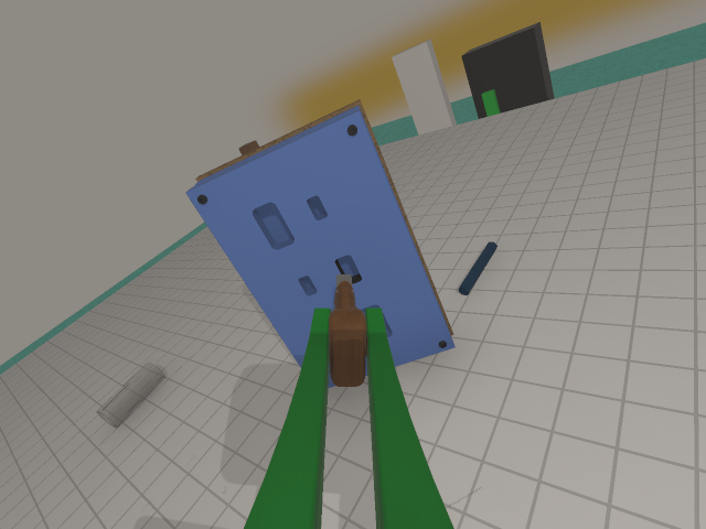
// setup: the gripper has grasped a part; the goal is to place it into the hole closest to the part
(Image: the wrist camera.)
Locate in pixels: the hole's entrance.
[348, 270]
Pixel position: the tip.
[343, 287]
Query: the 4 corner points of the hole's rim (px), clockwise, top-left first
[333, 260], [350, 253], [363, 280], [347, 286]
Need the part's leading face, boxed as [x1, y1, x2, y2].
[336, 274, 350, 300]
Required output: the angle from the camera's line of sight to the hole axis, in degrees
30
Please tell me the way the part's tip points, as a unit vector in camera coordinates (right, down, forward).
[-0.02, -0.45, 0.89]
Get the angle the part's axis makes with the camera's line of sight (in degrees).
31
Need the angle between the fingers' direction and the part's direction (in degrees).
2
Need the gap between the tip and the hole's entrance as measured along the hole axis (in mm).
17.3
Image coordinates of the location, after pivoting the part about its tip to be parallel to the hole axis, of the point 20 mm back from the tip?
[343, 314]
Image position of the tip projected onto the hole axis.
[348, 289]
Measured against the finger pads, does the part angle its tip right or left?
left
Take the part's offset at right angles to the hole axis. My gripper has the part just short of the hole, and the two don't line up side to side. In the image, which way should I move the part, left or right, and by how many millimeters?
Right, 2.1 mm
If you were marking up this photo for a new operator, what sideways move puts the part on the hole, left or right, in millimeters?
Right, 2.1 mm
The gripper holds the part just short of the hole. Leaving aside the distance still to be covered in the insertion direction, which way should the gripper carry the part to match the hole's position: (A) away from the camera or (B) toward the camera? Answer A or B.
A
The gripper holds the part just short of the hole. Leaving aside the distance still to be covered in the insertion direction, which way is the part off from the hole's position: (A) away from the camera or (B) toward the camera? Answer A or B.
B
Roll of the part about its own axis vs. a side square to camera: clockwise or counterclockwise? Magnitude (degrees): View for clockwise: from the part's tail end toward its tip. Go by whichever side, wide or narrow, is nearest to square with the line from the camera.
3° clockwise
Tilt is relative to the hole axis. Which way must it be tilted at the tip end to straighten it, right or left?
right
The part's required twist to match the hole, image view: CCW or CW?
CCW
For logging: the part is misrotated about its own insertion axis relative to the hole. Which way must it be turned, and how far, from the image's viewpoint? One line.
counterclockwise 24 degrees
